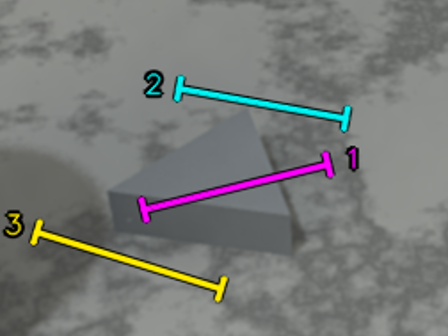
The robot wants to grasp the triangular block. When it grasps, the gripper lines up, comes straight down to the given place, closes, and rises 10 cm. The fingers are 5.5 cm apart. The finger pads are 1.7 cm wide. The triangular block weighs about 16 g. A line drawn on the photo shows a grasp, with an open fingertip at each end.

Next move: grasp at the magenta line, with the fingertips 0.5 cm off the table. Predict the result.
A finger hits the triangular block on the way in.
